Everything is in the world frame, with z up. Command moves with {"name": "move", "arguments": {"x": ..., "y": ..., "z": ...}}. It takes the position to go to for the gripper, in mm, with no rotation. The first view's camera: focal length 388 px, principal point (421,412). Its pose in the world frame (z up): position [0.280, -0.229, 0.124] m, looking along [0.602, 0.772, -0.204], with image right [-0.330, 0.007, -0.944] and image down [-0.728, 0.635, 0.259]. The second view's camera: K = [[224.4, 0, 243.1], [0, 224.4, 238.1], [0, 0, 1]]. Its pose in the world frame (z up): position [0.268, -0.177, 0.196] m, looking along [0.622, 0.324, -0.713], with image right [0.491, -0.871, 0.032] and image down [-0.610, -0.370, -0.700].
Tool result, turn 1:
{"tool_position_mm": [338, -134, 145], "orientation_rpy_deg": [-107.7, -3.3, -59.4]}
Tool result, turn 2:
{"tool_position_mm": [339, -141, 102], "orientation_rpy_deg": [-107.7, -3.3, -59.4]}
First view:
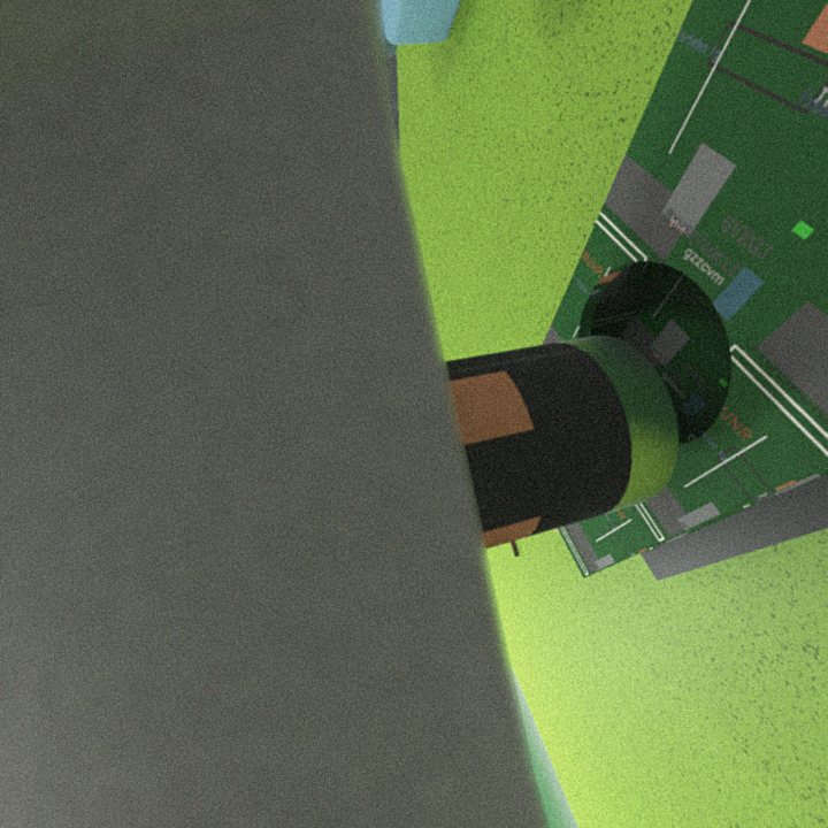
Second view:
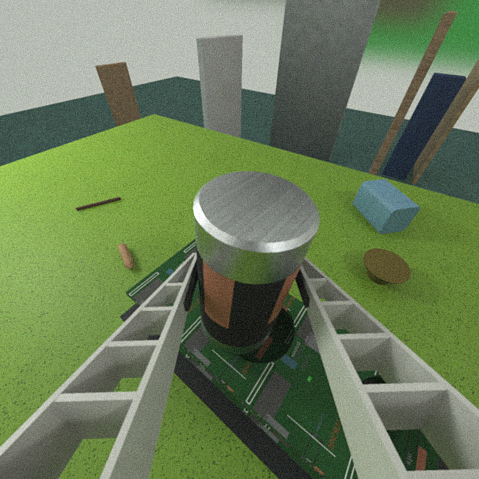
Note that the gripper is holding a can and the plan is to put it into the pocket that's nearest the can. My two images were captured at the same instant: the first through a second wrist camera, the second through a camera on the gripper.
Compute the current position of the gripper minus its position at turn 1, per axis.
[1, -7, -43]
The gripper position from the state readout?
[339, -141, 102]
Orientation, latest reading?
[-107.7, -3.3, -59.4]
